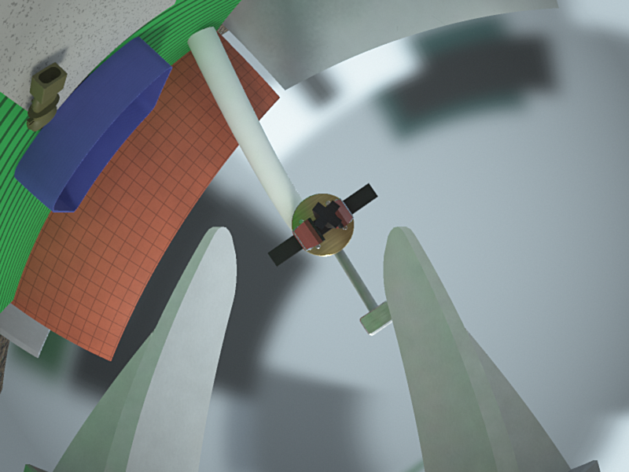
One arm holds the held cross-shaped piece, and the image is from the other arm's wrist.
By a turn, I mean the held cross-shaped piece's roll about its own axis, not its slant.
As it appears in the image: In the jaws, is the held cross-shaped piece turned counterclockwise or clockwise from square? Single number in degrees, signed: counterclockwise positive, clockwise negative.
17
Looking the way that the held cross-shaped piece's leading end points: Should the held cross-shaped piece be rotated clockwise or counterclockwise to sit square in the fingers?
Counterclockwise
